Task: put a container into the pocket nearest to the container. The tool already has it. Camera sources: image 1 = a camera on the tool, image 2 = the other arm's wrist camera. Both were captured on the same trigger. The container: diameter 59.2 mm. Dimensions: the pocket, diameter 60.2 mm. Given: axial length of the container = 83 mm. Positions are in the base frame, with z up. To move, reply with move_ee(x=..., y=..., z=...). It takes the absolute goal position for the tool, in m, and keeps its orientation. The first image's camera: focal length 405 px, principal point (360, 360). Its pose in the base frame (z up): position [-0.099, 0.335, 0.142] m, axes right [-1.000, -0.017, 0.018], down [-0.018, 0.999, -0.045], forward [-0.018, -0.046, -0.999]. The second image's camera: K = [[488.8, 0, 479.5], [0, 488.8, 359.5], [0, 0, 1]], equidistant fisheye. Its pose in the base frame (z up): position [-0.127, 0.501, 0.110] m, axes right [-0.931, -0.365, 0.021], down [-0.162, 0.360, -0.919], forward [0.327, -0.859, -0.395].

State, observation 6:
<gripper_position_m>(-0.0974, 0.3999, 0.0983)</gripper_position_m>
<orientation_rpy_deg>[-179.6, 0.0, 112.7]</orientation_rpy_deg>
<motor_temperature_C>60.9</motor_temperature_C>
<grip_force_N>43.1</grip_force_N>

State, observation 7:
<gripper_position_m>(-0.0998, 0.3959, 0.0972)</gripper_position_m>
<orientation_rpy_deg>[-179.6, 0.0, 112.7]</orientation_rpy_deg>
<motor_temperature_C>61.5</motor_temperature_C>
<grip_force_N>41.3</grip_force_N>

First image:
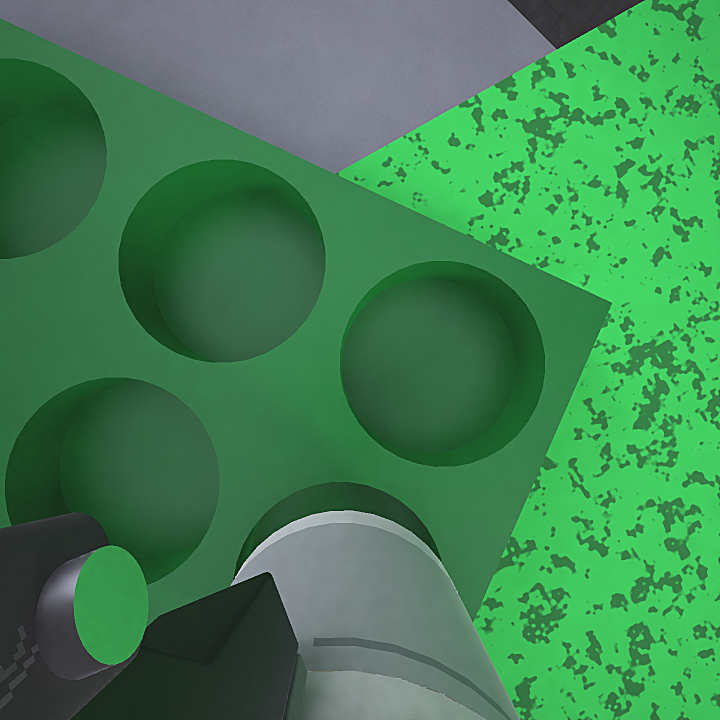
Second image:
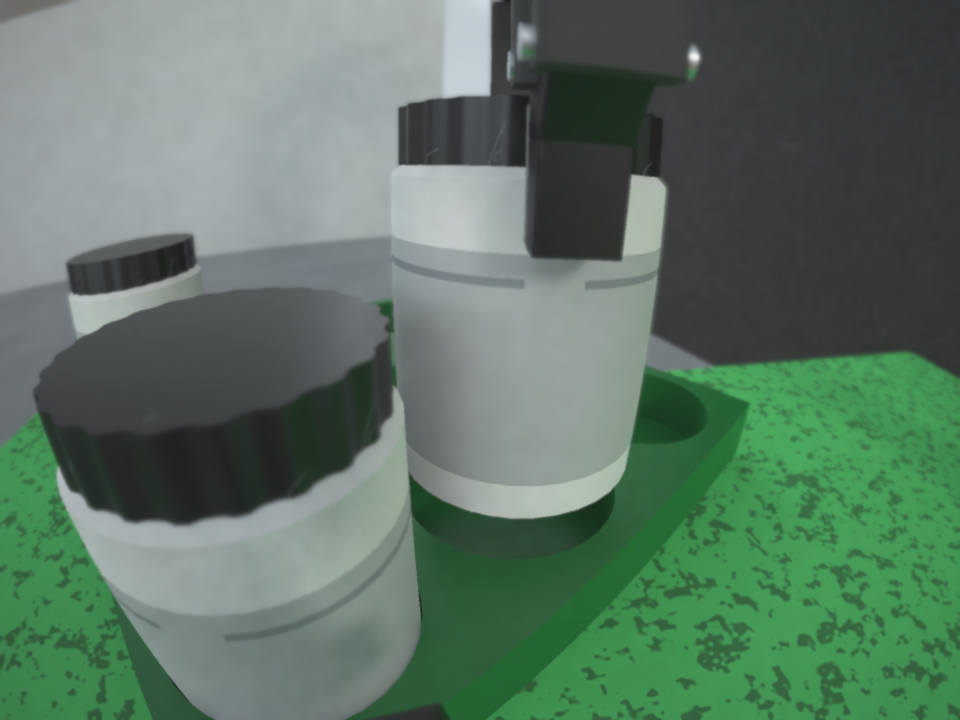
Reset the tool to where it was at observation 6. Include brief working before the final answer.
Now at (-0.0998, 0.3959, 0.0972)
Move by (0.0024, 0.0040, 0.0011)
x: -0.0998 + 0.0024 = -0.0974
y: 0.3959 + 0.0040 = 0.3999
z: 0.0972 + 0.0011 = 0.0983
Final answer: move_ee(x=-0.0974, y=0.3999, z=0.0983)
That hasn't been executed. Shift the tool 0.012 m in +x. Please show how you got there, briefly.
Now at (-0.0998, 0.3959, 0.0972)
Move by (0.0120, 0.0000, 0.0000)
x: -0.0998 + 0.0120 = -0.0878
y: 0.3959 + 0.0000 = 0.3959
z: 0.0972 + 0.0000 = 0.0972
Final answer: move_ee(x=-0.0878, y=0.3959, z=0.0972)
